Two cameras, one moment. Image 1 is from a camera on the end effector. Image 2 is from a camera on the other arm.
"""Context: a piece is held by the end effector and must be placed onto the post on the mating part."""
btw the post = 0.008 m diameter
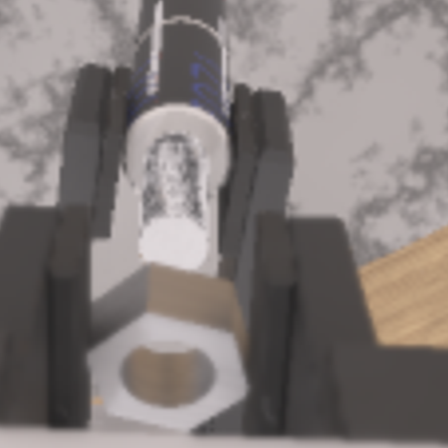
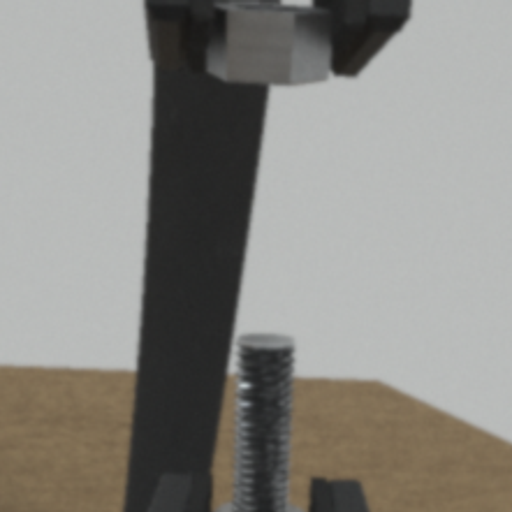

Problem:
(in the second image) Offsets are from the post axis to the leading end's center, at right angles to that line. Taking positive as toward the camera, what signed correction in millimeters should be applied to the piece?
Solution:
+7.5 mm
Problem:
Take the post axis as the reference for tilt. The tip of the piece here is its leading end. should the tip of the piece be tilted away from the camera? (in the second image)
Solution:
no
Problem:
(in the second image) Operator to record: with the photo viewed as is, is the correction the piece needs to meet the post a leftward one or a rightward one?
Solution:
Rightward
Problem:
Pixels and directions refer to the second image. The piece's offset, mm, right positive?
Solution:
-0.8 mm
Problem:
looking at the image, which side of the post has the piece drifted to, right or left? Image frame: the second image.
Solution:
left
